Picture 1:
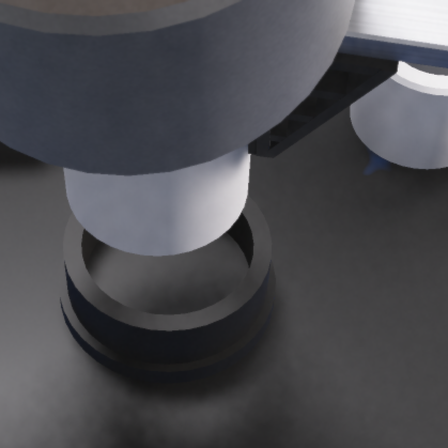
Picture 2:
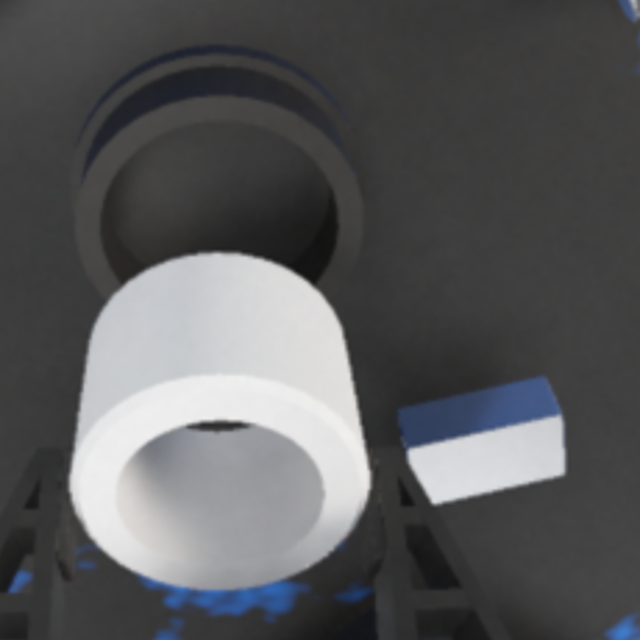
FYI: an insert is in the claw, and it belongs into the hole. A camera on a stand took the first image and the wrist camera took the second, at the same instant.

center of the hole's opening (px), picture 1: [167, 243]
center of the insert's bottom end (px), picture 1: [157, 183]
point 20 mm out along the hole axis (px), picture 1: [168, 185]
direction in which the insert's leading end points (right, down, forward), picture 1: [-0.03, 0.51, 0.86]
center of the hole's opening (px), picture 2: [219, 230]
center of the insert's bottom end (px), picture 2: [217, 364]
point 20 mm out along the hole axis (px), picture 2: [223, 296]
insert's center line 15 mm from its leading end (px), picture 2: [218, 432]
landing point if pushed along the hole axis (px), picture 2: [212, 263]
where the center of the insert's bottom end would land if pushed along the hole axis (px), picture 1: [157, 265]

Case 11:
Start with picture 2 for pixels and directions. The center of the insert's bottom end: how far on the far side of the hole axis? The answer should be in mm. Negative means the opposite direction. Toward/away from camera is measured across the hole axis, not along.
6.4

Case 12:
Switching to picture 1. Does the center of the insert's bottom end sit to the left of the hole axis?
yes

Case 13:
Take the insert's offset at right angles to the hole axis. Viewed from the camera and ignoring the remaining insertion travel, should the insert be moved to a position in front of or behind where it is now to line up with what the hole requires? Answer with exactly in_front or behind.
behind

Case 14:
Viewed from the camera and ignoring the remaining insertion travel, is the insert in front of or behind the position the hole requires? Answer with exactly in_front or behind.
in_front
